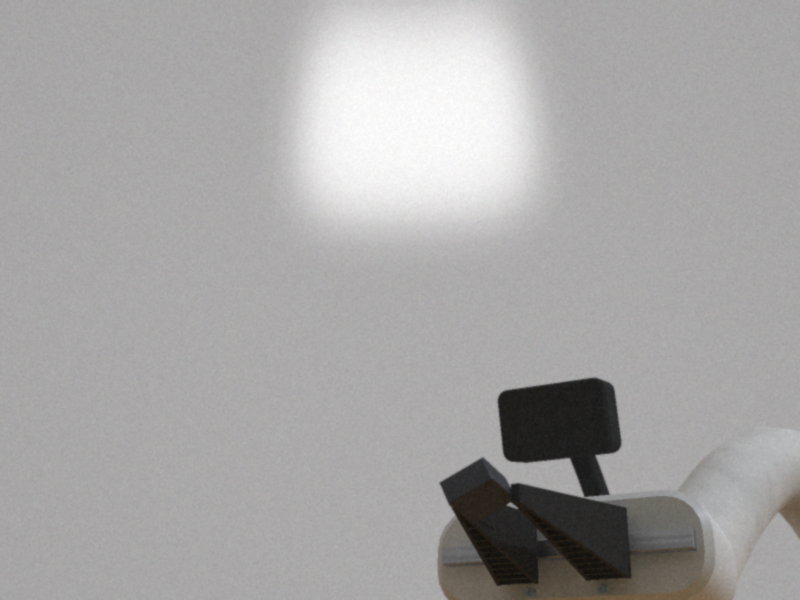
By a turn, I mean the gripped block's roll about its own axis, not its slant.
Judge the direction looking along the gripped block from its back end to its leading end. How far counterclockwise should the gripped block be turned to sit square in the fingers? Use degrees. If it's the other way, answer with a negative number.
+25

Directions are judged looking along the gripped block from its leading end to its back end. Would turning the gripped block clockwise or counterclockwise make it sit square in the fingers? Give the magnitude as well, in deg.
Clockwise, 25 degrees

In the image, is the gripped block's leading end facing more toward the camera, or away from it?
Toward

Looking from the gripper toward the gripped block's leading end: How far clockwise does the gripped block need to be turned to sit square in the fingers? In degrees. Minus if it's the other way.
-25
